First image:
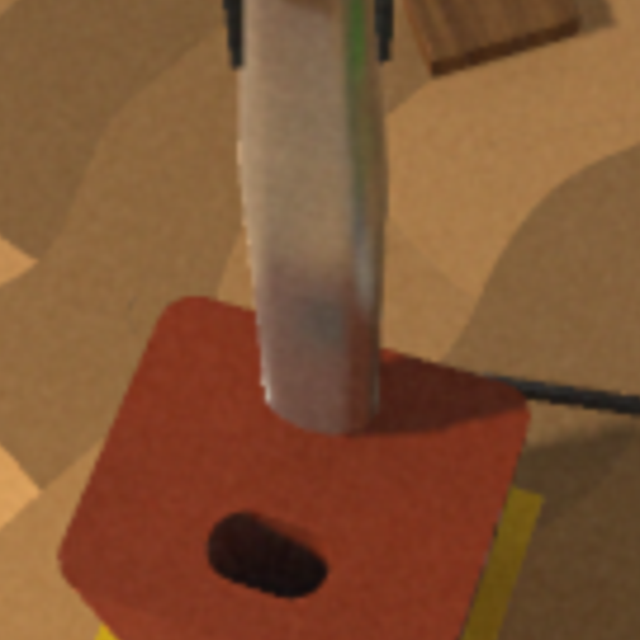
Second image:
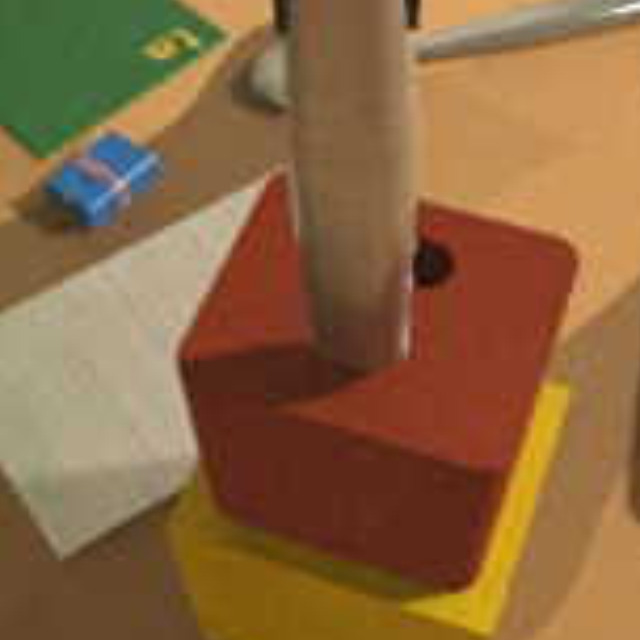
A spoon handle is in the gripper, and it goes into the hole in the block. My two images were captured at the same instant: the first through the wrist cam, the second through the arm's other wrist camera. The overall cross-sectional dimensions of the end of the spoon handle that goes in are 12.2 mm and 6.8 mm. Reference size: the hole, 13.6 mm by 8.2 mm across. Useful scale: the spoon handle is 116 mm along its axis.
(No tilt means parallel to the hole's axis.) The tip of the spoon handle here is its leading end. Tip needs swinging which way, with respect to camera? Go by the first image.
Away from the camera.
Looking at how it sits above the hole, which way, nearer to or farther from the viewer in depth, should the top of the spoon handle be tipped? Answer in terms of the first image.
Toward the viewer
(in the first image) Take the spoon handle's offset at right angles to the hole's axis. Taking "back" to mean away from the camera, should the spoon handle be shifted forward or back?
forward
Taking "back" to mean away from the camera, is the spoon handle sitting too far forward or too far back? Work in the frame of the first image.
too far back
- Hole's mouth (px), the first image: [268, 554]
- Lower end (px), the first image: [322, 416]
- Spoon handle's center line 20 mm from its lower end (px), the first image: [318, 304]
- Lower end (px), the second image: [358, 354]
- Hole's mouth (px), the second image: [403, 258]
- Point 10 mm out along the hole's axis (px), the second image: [407, 202]
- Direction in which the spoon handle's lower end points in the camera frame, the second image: [0.04, 0.36, 0.93]
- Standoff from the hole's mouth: 0.06 cm
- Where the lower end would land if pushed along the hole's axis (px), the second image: [358, 357]
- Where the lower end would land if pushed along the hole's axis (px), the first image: [322, 418]
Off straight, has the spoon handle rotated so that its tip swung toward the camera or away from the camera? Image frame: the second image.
Away from the camera
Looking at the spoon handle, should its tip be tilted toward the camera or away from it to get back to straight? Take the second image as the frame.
toward
